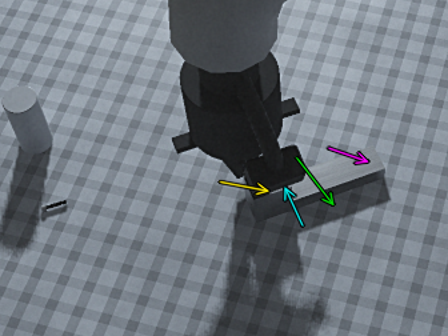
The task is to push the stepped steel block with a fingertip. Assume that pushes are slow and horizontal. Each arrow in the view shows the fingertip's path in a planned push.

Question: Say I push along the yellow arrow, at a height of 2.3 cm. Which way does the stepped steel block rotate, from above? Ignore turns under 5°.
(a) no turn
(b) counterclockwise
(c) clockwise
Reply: b
